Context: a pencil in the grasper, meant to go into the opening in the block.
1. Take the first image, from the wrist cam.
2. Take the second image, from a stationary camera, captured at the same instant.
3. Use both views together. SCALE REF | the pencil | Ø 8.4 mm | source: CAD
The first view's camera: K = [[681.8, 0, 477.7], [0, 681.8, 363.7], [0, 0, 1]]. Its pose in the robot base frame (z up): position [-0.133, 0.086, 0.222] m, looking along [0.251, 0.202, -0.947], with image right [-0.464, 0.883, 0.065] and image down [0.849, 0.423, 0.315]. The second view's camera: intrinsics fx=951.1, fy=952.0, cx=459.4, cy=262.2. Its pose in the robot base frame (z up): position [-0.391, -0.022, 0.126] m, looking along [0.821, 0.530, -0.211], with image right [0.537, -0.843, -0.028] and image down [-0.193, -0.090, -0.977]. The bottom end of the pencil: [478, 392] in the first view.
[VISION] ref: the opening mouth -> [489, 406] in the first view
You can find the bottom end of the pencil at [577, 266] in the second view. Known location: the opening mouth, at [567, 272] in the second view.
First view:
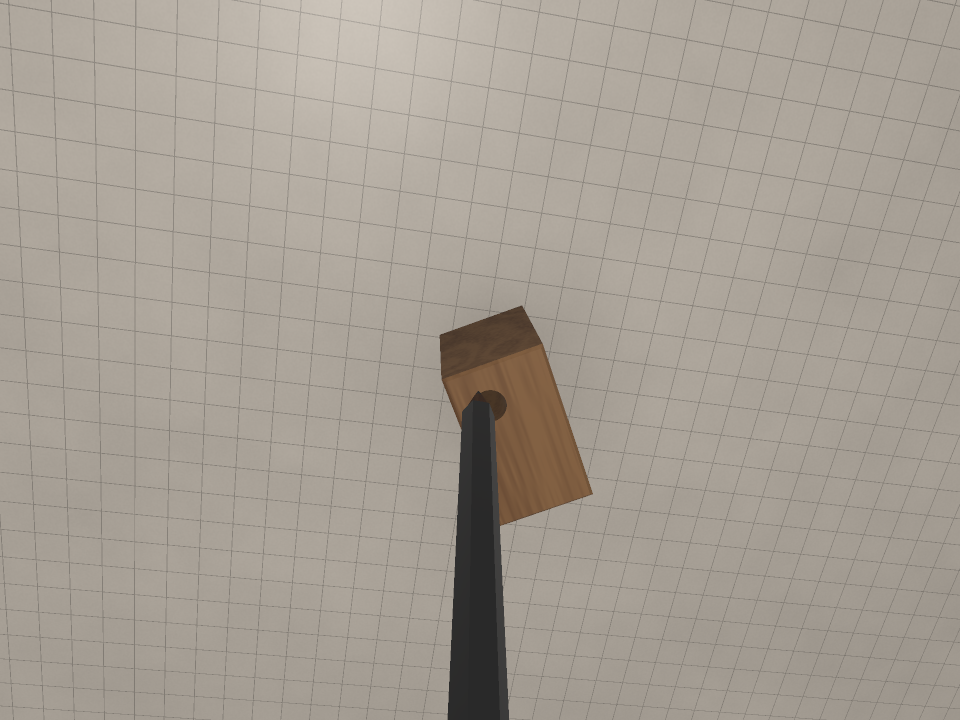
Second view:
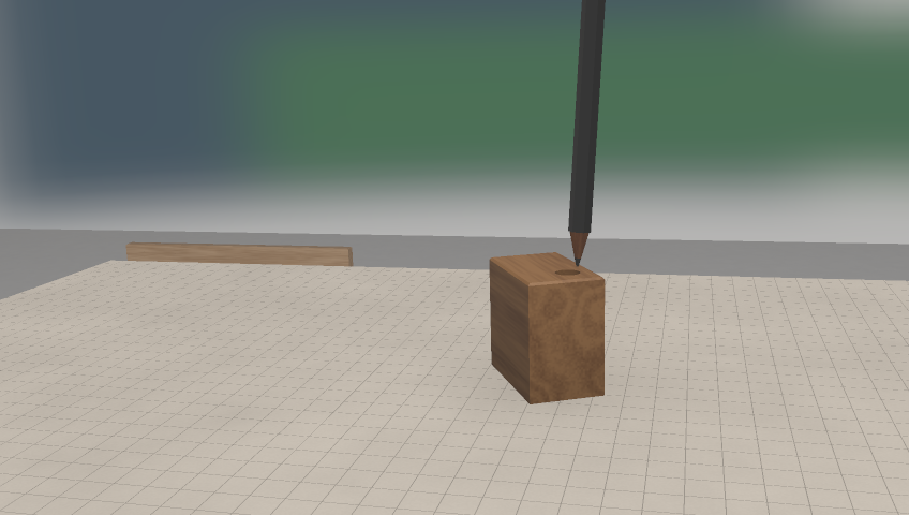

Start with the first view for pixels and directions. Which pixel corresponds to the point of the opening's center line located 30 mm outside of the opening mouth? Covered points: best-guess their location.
[500, 453]

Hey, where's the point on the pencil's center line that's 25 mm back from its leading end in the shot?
[478, 437]

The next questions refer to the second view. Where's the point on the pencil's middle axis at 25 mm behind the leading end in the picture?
[581, 198]

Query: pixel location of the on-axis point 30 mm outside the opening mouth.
[567, 193]

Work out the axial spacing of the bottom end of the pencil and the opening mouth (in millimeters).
3.5

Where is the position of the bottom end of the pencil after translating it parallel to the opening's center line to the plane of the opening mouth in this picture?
[577, 275]

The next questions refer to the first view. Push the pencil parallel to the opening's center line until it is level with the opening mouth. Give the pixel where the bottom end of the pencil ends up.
[477, 388]

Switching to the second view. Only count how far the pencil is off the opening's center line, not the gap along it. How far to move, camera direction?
5.3 mm away from the camera.

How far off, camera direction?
5.3 mm too close to the camera.

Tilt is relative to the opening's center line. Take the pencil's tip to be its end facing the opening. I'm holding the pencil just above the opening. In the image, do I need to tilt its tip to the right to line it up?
Yes

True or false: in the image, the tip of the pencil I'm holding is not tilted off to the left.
False

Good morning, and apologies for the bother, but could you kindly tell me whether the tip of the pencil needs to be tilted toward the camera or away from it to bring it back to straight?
Away

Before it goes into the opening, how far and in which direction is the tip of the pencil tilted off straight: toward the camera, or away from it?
4.4° toward the camera

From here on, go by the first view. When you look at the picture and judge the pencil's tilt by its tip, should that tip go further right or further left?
The tip should go further left.

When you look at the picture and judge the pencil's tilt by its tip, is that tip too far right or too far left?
The tip is too far right.

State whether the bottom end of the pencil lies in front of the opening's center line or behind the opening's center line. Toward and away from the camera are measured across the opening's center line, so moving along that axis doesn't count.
In front

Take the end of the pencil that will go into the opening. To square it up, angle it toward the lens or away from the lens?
Away from the lens

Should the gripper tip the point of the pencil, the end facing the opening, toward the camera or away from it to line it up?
Away from it
